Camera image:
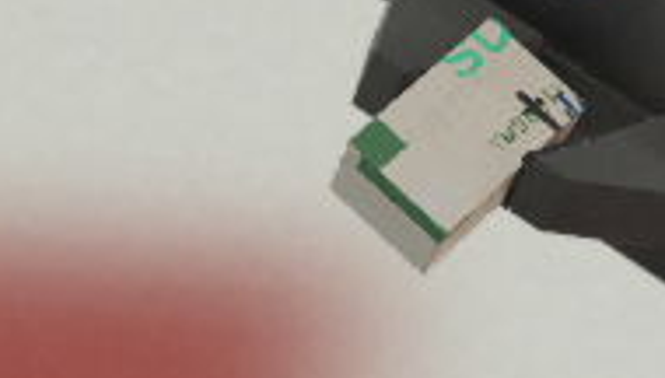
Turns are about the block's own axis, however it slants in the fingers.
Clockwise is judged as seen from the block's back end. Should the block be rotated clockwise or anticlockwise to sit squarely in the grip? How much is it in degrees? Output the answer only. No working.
clockwise, 15 degrees
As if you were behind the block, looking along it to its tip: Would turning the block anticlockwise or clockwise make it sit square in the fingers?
clockwise
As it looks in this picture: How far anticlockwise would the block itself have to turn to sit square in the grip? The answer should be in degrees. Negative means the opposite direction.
15
